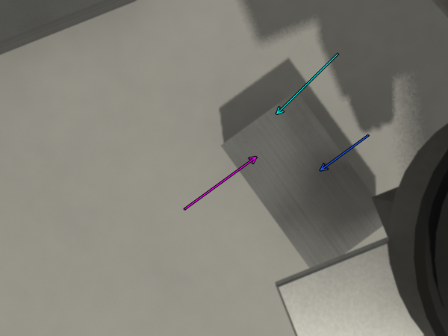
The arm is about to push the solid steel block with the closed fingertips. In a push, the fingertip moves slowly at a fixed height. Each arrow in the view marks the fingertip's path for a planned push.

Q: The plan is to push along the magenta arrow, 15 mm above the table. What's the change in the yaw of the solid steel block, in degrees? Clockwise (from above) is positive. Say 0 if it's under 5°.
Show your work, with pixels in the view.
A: The push goes from [184, 208] to [255, 157].
In the view, it goes mostly right.
The center of mass is at [302, 181].
The push's line passes above the center of mass.
Pushing right, above the center of mass, turns it clockwise.
Answer: 21
